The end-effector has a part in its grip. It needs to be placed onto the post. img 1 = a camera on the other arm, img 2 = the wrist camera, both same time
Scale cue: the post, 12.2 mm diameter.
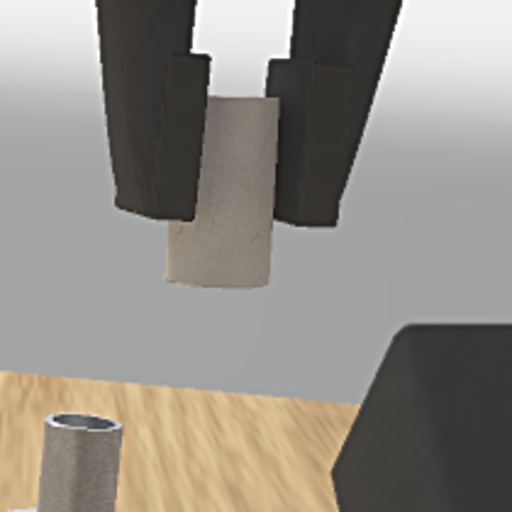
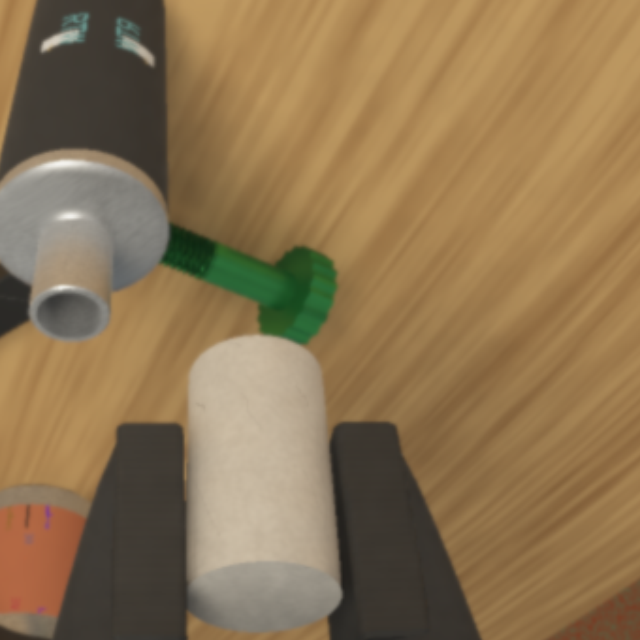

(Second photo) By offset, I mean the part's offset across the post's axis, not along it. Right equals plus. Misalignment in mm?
25.3 mm

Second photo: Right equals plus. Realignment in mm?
-25.3 mm

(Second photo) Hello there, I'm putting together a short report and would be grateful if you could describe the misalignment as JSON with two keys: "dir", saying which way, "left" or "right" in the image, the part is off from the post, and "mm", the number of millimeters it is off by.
{"dir": "right", "mm": 25.3}

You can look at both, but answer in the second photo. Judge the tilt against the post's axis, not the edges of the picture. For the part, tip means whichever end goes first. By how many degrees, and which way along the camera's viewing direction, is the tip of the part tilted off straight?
2° away from the camera

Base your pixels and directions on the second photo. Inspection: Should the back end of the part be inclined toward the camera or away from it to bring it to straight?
The back end should be inclined 2° away from the camera.

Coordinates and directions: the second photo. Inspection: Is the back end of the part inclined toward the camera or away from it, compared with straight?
The back end is inclined 2° toward the camera.

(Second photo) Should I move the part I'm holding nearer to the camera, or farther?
I should move it farther.

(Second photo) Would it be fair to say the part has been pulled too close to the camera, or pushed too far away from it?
pulled

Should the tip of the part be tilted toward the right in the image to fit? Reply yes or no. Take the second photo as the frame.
no

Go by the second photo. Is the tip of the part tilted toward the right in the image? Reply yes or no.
yes
